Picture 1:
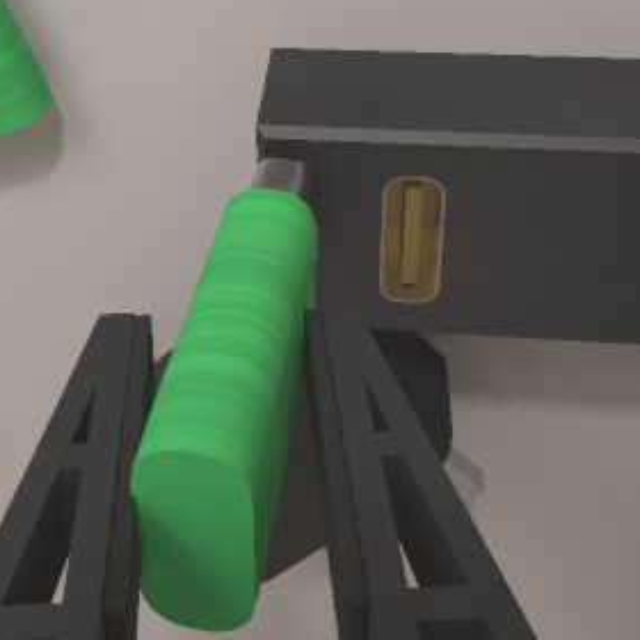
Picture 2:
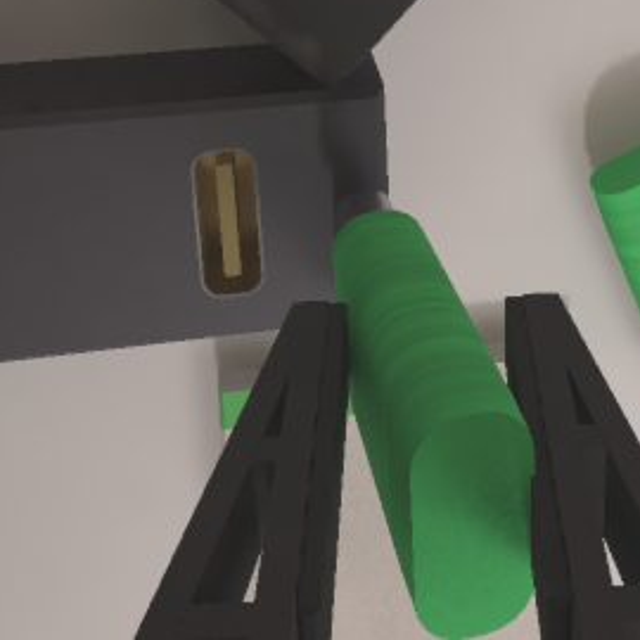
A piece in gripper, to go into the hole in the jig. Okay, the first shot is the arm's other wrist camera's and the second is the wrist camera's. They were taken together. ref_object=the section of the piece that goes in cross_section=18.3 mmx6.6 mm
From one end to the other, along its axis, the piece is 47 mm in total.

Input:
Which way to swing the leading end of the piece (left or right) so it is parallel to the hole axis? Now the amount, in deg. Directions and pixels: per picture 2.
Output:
right, 4.7°
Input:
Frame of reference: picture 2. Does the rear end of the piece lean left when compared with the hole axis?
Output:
no
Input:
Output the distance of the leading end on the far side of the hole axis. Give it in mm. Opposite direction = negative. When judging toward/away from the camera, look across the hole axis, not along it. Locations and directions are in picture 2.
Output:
5.5
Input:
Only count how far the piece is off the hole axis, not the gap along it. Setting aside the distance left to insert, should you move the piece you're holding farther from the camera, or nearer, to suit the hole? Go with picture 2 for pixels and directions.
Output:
Nearer
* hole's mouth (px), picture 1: (411, 241)
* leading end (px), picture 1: (283, 221)
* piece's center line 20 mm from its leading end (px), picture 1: (253, 329)
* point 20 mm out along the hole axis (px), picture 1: (416, 351)
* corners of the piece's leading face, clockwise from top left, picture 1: (256, 155), (310, 160), (309, 283), (258, 278)
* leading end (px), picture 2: (365, 261)
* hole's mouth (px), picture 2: (228, 224)
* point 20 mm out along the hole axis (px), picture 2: (226, 308)
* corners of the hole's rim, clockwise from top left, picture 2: (192, 154), (251, 149), (262, 290), (205, 297)
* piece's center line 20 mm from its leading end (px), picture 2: (401, 350)
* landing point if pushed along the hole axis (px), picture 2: (362, 247)
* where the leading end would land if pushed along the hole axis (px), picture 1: (285, 203)
